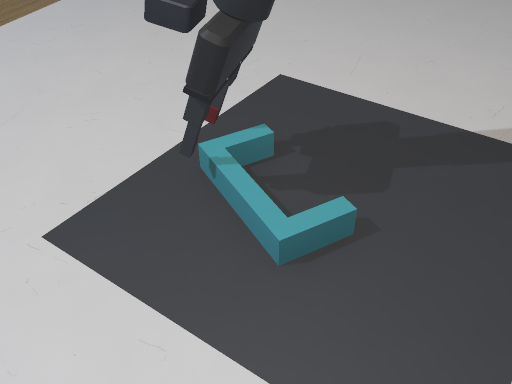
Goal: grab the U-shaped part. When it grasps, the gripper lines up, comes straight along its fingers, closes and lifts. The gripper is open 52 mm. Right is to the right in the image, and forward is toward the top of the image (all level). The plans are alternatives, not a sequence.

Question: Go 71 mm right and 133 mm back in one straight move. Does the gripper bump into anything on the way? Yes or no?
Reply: No

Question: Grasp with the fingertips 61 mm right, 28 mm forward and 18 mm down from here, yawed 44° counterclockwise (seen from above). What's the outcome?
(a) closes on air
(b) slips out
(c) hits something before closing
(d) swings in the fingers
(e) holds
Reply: e

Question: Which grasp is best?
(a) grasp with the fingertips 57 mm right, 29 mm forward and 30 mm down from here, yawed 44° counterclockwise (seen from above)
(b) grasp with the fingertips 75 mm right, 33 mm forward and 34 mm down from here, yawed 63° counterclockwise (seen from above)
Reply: (a)

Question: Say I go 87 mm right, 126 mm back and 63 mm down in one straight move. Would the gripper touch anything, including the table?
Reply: Yes.

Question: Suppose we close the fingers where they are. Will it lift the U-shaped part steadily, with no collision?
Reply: No.

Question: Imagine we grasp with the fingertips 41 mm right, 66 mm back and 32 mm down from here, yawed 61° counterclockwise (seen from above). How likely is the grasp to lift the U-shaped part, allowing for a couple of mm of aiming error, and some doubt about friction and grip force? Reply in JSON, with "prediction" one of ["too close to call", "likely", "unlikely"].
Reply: {"prediction": "unlikely"}

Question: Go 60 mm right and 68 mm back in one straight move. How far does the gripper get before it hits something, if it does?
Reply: All the way

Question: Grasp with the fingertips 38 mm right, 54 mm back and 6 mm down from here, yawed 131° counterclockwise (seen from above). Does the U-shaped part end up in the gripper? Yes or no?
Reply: No

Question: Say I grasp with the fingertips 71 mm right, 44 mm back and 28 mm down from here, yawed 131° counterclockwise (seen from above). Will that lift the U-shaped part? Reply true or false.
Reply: false

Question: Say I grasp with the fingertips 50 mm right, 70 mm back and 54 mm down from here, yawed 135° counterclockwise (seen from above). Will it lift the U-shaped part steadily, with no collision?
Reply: No
